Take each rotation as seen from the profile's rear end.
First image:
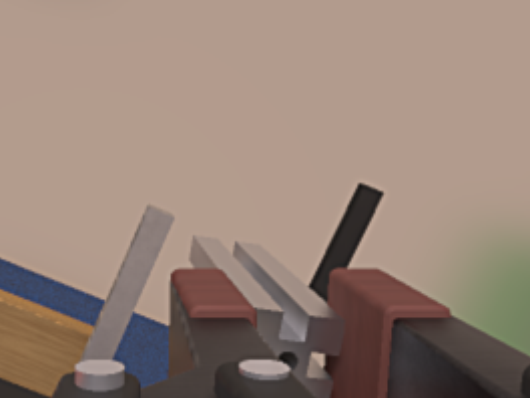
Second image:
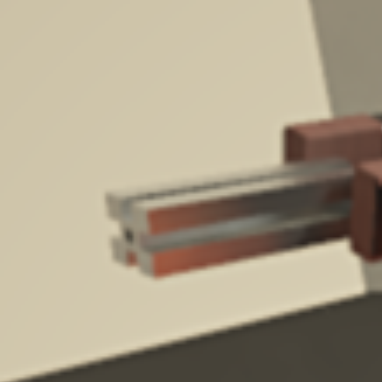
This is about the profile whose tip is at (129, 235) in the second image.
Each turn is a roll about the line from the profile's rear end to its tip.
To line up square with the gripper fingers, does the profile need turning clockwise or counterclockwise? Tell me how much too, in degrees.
counterclockwise, 8°
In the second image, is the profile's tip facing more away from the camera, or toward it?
toward
